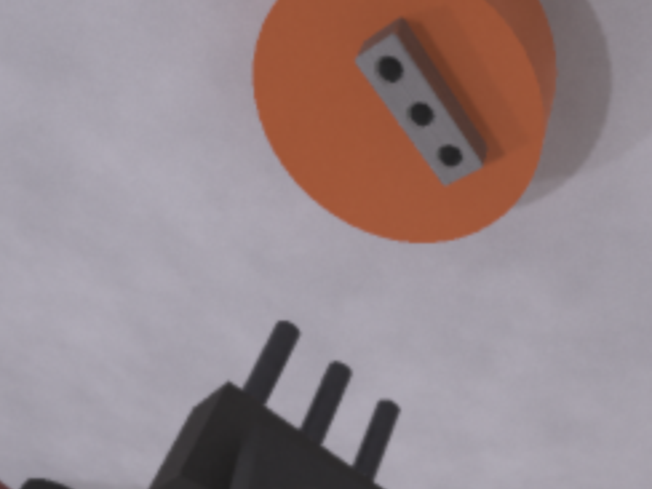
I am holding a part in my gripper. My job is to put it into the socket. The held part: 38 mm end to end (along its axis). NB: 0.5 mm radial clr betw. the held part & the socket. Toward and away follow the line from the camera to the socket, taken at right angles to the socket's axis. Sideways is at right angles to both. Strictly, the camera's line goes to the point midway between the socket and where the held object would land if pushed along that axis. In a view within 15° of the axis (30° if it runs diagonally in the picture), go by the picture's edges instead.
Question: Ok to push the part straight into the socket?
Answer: Not yet. Tilt the part's tail end 2° right and 2° closer to the camera, pivoting on its leading end. Roll it 12° clockwise, as seen from its tail end. Move the part 3 mm left and 3 mm closer to the camera. Then push it straight in.
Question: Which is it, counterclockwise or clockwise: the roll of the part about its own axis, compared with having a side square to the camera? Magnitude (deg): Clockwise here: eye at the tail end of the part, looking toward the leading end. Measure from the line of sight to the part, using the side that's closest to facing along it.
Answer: Clockwise, 21°
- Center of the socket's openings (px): (420, 116)
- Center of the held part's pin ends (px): (340, 370)
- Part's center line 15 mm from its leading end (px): (312, 433)
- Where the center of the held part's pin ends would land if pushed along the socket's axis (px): (430, 132)
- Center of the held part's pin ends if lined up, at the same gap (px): (326, 354)
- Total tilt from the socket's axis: 3°
